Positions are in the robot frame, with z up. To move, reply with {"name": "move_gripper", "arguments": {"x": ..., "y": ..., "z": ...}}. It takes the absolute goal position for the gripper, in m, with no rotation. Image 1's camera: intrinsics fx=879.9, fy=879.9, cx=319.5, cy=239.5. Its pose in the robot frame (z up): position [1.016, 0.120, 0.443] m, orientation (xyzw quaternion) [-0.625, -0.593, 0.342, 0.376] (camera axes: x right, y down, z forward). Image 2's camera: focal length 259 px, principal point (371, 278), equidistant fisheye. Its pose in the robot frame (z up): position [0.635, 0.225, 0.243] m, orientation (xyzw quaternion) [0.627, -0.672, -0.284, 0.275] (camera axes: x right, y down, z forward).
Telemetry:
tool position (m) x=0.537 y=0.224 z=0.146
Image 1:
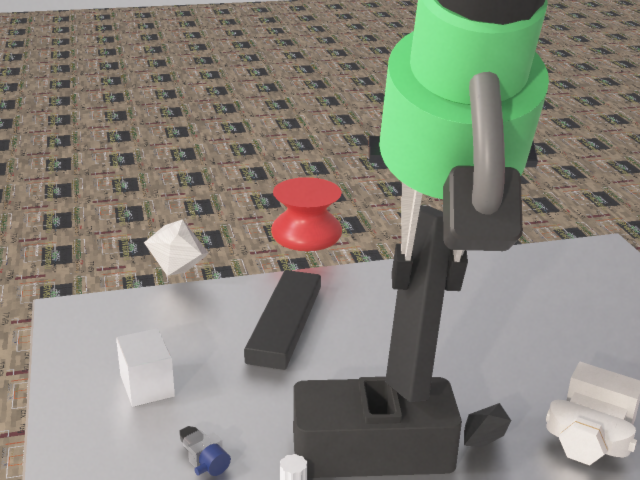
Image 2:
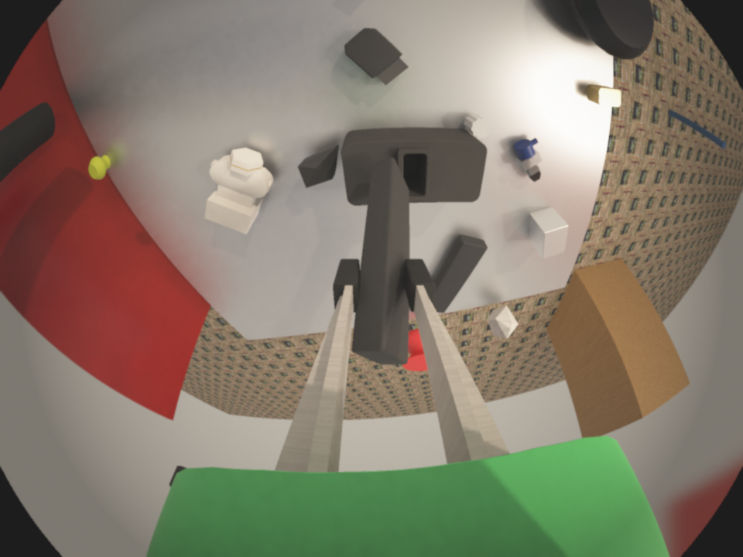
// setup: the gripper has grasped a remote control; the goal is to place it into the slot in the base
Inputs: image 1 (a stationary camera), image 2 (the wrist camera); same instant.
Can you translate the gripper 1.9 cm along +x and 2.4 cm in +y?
{"name": "move_gripper", "arguments": {"x": 0.556, "y": 0.248, "z": 0.146}}

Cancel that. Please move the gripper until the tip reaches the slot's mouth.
{"name": "move_gripper", "arguments": {"x": 0.535, "y": 0.207, "z": 0.140}}
